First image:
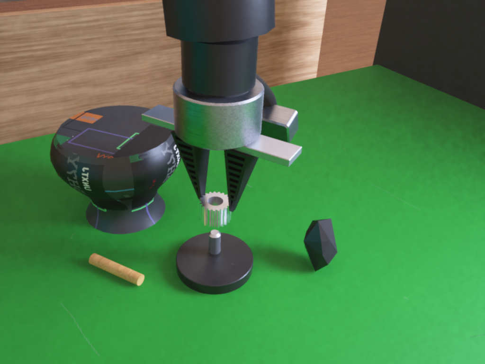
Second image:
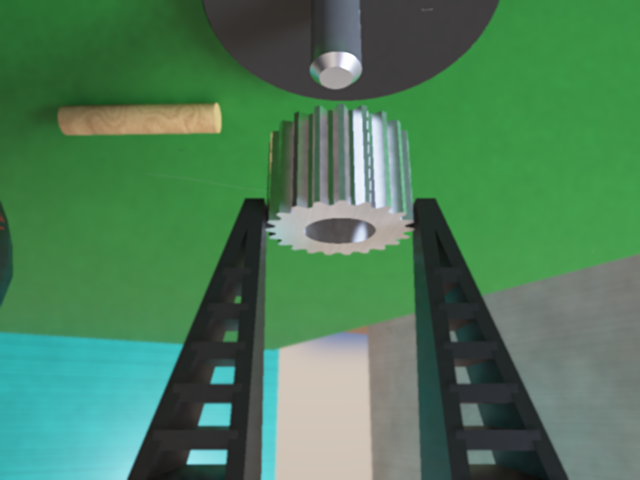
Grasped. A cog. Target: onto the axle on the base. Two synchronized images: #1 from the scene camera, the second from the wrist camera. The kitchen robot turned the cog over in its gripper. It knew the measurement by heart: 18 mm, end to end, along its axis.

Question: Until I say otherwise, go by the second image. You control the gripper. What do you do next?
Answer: It's lined up and straight, so push it straight on.
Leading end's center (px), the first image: (215, 217)
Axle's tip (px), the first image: (214, 232)
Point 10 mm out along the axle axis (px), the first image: (214, 223)
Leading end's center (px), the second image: (338, 146)
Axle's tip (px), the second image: (335, 78)
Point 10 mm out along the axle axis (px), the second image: (336, 118)
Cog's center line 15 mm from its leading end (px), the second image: (339, 216)
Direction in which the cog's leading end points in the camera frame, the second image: [0.00, -0.94, 0.34]
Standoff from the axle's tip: 16.4 mm
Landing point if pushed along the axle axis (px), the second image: (337, 78)
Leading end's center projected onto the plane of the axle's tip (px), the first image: (214, 232)
